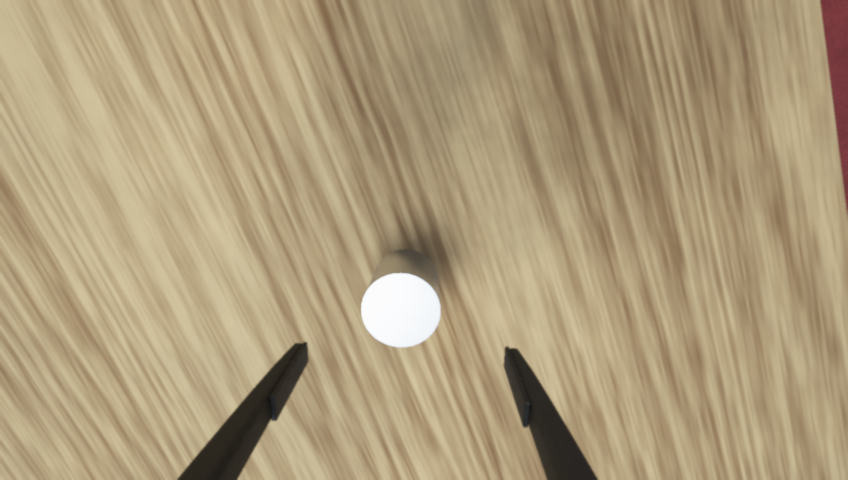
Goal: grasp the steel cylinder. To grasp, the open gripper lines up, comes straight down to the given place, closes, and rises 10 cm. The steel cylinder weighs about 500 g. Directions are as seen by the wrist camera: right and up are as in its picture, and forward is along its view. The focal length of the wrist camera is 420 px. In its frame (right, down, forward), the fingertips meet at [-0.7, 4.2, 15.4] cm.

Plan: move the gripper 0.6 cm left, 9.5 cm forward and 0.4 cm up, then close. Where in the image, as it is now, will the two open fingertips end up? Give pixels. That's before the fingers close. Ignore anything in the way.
[342, 301] and [463, 304]

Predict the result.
It's held firmly, and lifts cleanly.

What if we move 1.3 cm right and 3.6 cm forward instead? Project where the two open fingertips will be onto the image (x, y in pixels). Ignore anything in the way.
[358, 330] and [516, 334]

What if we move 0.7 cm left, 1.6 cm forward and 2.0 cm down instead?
[301, 390] and [478, 394]
